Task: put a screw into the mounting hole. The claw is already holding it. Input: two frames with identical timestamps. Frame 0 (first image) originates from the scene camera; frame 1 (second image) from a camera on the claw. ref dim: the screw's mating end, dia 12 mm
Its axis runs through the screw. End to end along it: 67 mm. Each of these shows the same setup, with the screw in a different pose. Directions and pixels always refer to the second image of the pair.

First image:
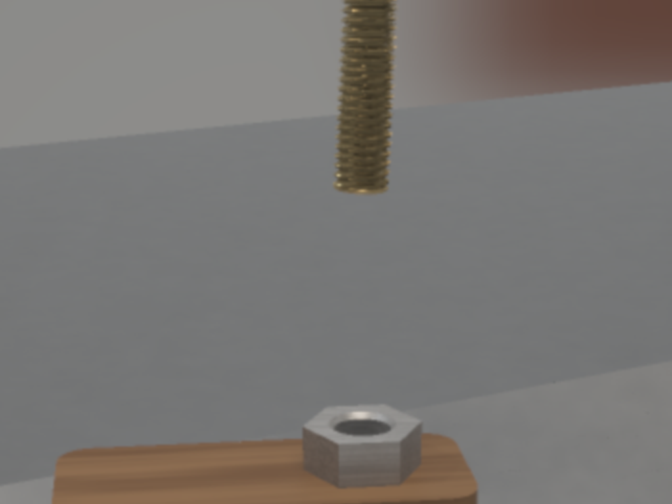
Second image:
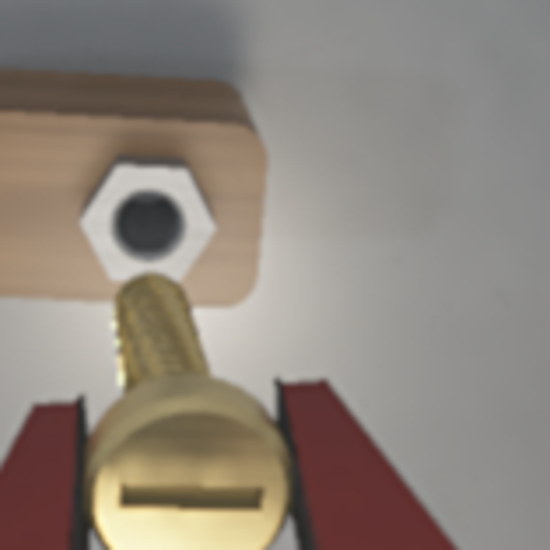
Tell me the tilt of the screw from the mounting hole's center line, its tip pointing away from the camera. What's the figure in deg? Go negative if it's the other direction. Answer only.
1

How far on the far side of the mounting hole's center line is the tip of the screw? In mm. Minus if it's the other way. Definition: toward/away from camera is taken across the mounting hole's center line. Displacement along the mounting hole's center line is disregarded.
-2

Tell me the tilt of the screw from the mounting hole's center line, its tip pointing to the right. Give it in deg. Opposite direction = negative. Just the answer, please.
-3

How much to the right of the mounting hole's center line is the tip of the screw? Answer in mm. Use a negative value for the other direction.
0

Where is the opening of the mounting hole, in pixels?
(148, 225)

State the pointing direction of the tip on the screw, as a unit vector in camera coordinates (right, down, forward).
[-0.04, -0.14, 0.99]

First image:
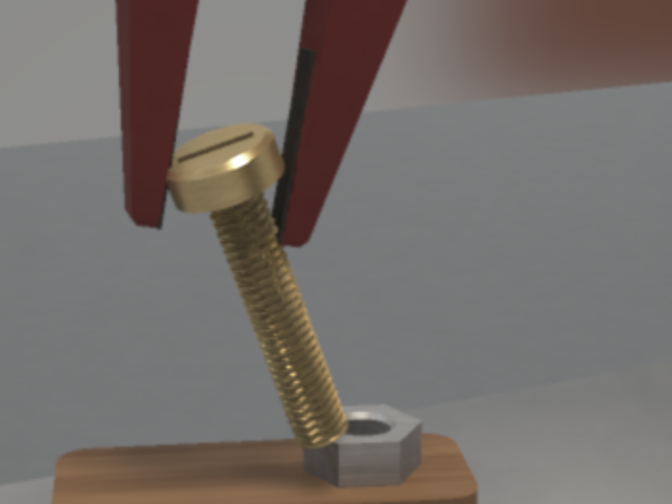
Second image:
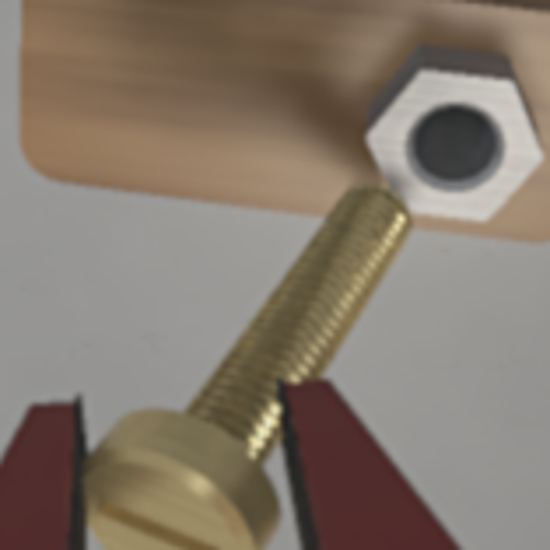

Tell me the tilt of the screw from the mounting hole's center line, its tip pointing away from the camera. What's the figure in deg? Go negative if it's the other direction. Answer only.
-5

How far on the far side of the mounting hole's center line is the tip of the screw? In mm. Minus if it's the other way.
9

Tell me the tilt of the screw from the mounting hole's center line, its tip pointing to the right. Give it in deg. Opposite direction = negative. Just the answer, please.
19

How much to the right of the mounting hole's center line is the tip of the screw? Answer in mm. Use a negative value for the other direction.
-12

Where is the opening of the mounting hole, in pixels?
(455, 148)

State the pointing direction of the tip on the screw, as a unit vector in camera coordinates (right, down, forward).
[0.50, -0.45, 0.74]
